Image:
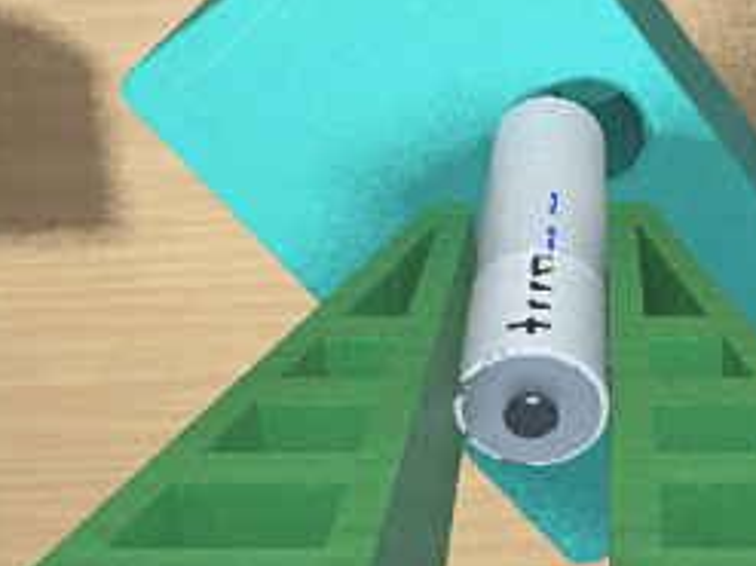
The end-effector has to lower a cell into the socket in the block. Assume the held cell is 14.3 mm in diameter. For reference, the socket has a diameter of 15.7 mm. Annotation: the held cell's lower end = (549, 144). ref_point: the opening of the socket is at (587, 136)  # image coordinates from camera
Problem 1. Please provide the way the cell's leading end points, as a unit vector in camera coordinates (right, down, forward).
[-0.01, -0.48, 0.88]
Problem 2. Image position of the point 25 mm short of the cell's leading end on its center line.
(542, 254)
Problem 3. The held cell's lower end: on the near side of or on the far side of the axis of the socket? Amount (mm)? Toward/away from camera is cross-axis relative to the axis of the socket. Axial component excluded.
1 mm to the near side
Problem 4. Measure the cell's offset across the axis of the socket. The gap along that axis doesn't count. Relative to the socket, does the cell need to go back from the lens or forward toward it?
Back from the lens, 1 mm.
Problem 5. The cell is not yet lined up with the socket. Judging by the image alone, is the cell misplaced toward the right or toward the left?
Toward the left
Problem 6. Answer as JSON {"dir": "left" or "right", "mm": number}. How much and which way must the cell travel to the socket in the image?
{"dir": "right", "mm": 5}
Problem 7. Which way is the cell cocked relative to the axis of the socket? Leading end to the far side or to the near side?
near side
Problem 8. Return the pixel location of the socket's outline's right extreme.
(645, 140)
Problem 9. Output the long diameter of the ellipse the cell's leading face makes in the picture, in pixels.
110
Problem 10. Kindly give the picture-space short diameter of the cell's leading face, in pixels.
95
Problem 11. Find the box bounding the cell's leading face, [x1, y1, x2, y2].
[494, 95, 604, 191]
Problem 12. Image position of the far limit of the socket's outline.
(583, 188)
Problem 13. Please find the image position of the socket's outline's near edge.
(591, 82)
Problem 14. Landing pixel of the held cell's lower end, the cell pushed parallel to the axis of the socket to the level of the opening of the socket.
(551, 124)
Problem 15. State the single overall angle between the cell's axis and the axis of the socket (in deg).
5
